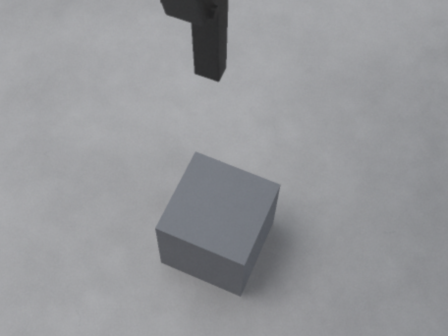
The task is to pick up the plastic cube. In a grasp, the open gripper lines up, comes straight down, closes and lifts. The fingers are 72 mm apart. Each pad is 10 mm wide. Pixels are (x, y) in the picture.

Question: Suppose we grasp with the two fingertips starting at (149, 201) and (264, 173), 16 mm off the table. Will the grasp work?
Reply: No.
